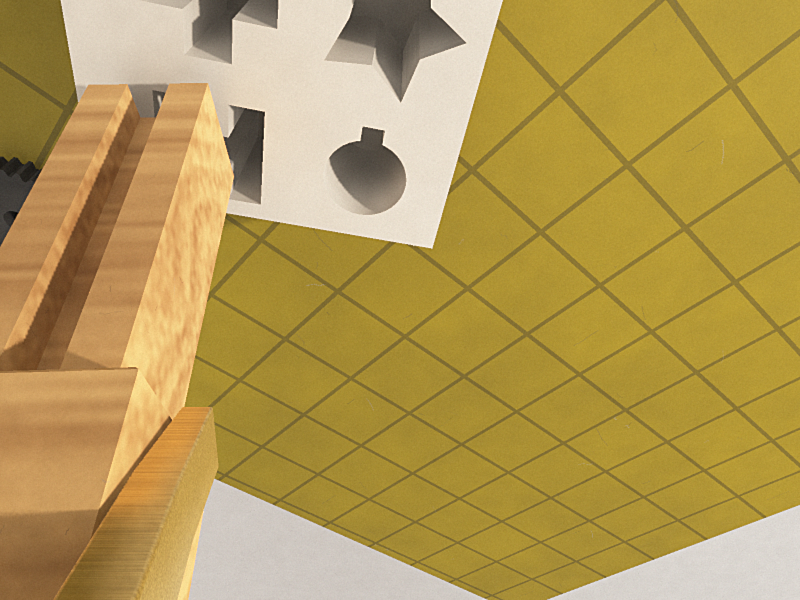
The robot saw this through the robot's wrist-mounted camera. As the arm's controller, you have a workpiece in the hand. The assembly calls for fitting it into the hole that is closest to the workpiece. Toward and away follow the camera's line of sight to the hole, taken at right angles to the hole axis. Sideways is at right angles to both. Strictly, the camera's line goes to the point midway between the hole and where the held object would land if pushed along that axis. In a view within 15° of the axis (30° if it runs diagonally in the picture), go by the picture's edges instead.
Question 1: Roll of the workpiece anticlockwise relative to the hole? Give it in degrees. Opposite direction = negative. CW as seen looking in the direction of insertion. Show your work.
Across its tip, its midline runs from (115, 132) to (218, 130)
Matched to the hole, that would run from (113, 124) to (220, 138)
So it's rolled about 11° anticlockwise
Final answer: 11
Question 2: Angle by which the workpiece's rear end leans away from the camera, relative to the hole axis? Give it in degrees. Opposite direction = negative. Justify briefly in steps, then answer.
If it were straight, the workpiece would be seen about 32° from end-on
It's seen about 39° from end-on
Its rear end leans 39 - 32 = 7° further from the camera, so its tip points nearer to the camera
Final answer: 7
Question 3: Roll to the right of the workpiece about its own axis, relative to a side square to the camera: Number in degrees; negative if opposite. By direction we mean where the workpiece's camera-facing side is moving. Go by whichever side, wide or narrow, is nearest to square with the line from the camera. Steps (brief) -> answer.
Across its tip, its midline runs from (115, 132) to (218, 130)
Square to the camera, that would run from (113, 109) to (217, 152)
So it's rolled about 31° to the left
Final answer: -31
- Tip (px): (167, 131)
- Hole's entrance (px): (210, 151)
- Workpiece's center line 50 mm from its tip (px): (117, 273)
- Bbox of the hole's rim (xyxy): [153, 92, 264, 202]
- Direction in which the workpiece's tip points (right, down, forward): [-0.04, -0.78, 0.62]
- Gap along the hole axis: 4.6 mm
